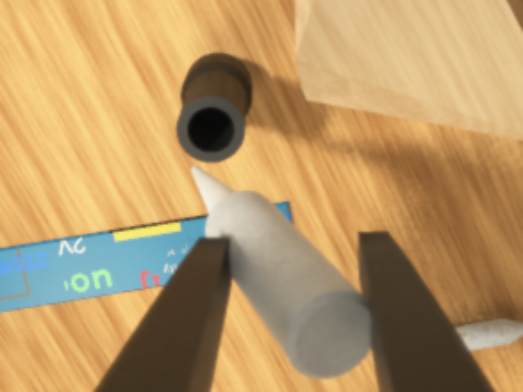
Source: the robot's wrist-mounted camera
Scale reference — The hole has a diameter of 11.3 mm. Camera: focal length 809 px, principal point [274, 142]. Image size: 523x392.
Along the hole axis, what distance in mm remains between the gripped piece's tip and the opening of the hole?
Can't tell exactly when looking along the axis: roughly 0 to 16 mm. A side view would help.
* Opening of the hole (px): [210, 130]
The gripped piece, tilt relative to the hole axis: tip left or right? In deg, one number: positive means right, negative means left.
-18
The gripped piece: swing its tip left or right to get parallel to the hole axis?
Right
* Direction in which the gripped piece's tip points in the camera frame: [-0.34, -0.28, 0.90]
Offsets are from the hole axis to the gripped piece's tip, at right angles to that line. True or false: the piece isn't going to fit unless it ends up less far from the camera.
True
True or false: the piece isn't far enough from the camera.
False
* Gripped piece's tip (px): [195, 169]
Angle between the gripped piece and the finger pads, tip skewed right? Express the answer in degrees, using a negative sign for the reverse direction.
-21
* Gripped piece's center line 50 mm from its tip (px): [270, 260]
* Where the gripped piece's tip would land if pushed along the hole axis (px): [198, 153]
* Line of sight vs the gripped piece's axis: 23°
